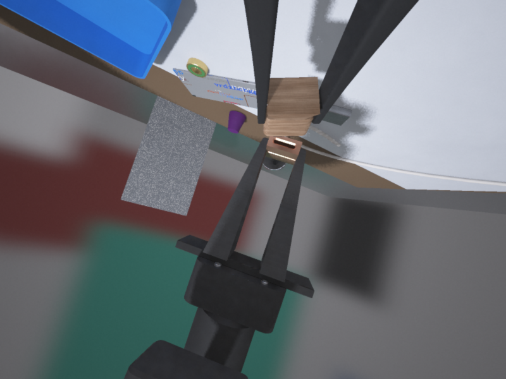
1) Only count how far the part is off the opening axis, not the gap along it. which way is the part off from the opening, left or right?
left
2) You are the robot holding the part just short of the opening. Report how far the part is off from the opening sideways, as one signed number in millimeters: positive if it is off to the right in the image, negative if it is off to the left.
-2 mm
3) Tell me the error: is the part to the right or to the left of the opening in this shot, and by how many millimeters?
To the left, 2 millimeters
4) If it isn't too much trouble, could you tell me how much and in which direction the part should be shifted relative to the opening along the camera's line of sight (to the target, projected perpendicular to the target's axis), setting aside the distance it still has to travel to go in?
2 mm toward the camera
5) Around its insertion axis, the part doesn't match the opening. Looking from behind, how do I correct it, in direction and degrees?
Clockwise by 19°
